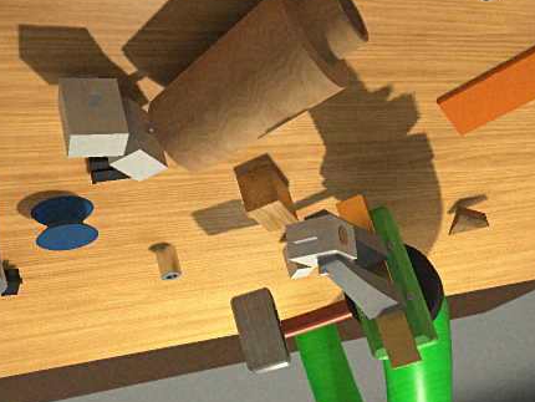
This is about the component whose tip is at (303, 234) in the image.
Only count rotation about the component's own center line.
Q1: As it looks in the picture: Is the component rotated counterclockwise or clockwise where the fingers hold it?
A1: Clockwise
